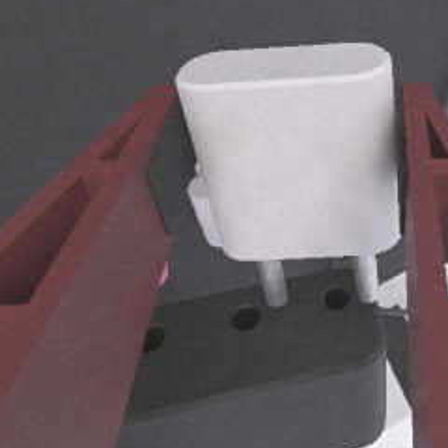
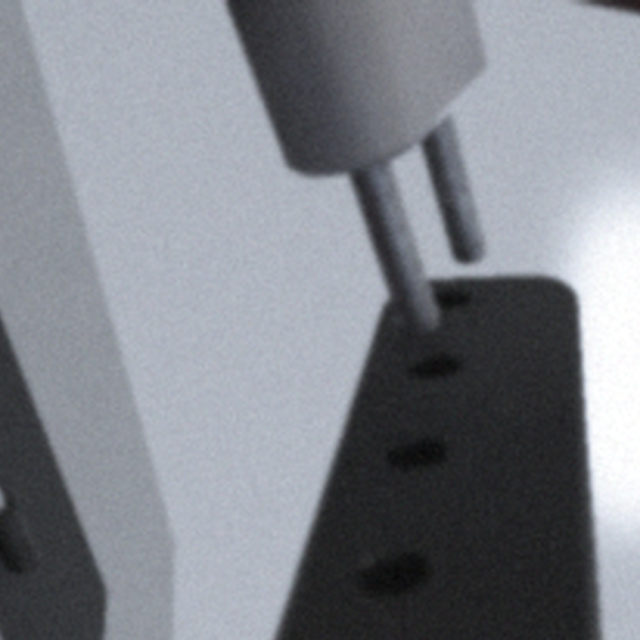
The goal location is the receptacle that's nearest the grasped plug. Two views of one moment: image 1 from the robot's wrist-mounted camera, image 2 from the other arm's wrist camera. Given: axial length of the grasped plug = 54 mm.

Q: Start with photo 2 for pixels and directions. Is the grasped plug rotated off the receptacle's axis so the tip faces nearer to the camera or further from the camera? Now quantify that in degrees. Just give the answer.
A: 0°

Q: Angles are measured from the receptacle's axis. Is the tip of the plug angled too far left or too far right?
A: Too far right

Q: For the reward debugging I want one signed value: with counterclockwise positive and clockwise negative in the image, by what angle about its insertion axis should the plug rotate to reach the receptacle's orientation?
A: 14°

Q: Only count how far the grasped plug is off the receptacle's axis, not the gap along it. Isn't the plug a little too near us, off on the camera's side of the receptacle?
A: No

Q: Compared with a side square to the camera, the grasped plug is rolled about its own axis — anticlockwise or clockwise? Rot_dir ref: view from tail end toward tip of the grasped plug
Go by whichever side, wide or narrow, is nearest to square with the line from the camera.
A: clockwise

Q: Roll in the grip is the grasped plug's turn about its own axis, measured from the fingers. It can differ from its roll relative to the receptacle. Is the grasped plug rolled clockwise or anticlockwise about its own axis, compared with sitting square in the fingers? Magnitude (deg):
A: 0°
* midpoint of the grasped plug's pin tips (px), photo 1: [323, 298]
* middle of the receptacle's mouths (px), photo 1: [291, 307]
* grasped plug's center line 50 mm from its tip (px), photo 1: [286, 86]
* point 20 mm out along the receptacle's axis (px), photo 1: [280, 247]
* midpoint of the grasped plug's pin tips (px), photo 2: [448, 292]
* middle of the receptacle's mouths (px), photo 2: [440, 330]
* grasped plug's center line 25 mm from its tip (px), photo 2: [370, 30]
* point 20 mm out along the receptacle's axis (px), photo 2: [410, 120]
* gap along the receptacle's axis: 1.7 mm
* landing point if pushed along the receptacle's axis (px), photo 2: [449, 307]
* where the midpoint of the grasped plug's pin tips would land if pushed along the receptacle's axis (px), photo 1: [323, 302]

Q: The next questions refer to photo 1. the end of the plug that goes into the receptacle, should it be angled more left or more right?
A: left

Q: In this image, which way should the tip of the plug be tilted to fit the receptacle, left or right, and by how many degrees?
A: Left, 2 degrees
